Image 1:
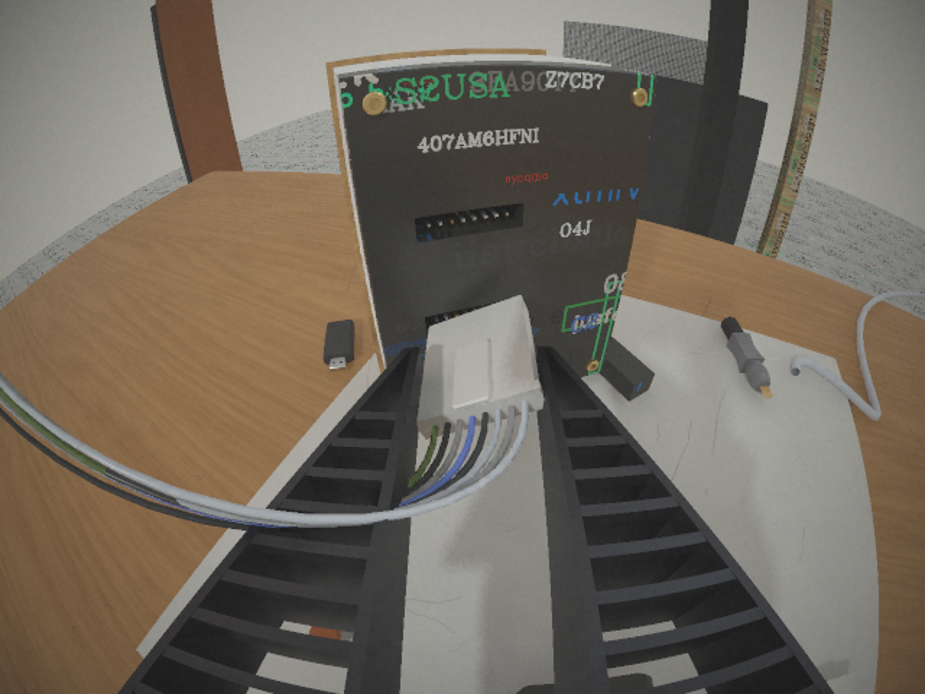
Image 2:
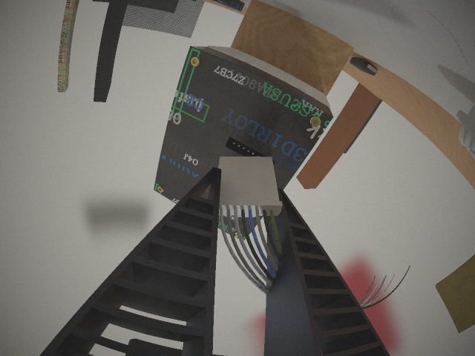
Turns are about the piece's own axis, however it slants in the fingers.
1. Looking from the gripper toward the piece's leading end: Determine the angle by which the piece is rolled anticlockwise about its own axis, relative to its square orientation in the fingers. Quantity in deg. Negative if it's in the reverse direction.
22
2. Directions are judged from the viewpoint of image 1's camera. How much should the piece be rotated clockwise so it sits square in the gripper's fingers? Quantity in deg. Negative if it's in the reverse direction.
22
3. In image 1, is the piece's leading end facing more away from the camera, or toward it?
Away
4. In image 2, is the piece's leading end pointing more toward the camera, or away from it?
Away
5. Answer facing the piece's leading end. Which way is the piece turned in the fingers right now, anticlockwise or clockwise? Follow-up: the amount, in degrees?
Clockwise, 22 deg
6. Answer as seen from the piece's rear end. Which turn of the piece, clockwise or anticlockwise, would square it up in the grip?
Clockwise
